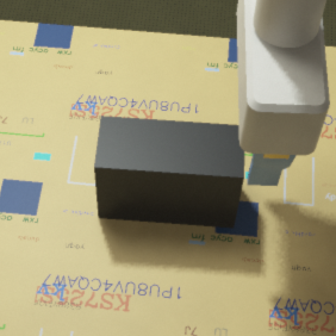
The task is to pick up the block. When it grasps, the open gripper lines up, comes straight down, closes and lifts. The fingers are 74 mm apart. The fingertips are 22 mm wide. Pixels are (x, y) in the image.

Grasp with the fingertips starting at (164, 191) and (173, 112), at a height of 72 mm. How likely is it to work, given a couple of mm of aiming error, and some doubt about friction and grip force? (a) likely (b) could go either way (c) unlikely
a
